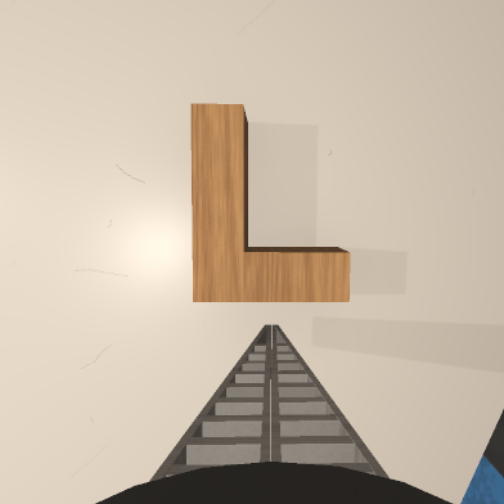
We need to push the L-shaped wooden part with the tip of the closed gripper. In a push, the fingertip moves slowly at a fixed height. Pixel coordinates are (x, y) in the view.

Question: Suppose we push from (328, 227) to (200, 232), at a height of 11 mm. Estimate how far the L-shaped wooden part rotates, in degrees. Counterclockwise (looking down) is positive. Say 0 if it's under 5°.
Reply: 0
